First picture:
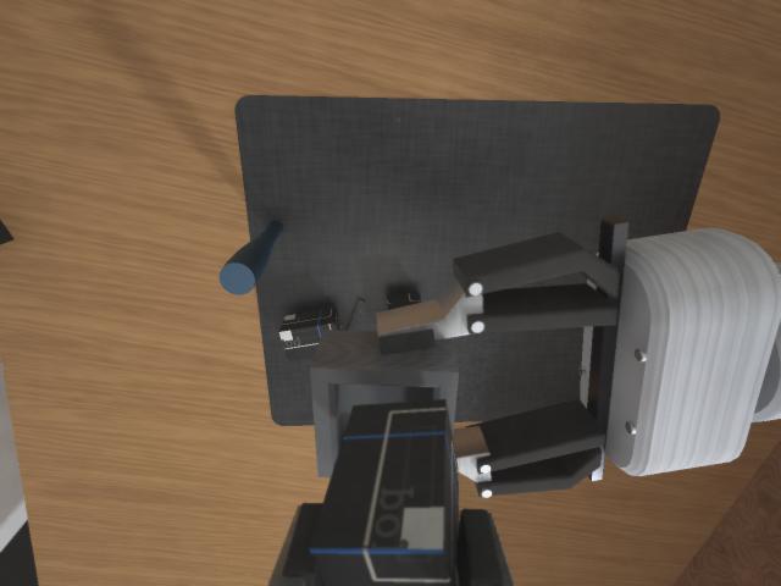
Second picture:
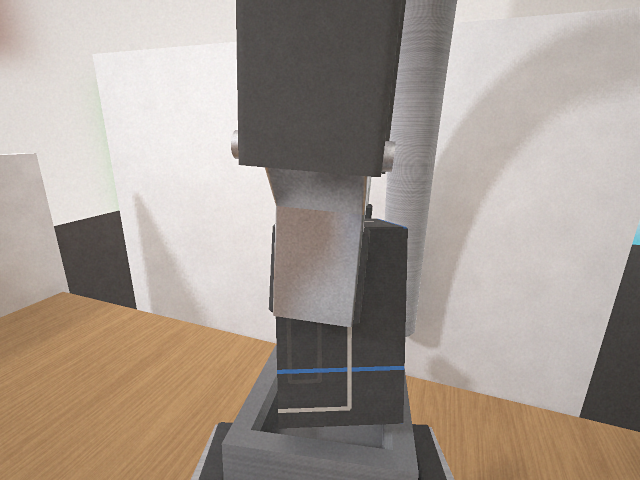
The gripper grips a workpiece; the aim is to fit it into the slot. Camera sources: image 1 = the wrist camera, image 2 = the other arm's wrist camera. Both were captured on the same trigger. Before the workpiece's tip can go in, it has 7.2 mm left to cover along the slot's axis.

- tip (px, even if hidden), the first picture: (407, 437)
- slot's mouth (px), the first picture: (383, 428)
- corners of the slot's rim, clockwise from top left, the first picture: (333, 387), (434, 390), (429, 466), (337, 463)
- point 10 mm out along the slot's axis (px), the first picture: (382, 448)
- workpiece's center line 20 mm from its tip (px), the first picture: (400, 484)
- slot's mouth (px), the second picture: (329, 392)
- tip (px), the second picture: (335, 391)
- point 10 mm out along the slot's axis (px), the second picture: (329, 366)
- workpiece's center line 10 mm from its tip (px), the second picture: (335, 360)
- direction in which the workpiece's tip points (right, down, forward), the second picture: [0.01, 0.99, 0.13]
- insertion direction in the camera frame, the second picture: [-0.02, 0.97, 0.23]
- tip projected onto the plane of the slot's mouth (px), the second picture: (334, 412)
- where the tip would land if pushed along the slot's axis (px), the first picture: (406, 423)
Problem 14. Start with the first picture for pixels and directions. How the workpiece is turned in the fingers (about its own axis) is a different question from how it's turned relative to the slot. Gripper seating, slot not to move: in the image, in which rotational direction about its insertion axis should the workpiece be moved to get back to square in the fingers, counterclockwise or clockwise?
Clockwise
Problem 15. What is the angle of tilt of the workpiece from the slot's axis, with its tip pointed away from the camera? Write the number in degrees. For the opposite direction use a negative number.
-2
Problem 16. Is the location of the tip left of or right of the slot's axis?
right
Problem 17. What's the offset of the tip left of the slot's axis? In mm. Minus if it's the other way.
-8.6
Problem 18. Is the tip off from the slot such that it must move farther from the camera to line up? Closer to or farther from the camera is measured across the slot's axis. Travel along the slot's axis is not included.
yes
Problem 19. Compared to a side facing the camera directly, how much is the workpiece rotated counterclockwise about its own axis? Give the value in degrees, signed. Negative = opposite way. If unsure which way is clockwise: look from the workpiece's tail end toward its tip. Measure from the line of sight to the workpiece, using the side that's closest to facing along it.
16
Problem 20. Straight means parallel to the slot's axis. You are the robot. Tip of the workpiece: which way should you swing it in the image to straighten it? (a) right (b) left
b
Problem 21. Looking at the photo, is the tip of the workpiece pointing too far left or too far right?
It's pointing too far right.
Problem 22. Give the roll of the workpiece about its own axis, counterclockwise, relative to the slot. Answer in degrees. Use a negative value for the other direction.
12
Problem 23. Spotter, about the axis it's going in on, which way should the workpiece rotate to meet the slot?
Clockwise
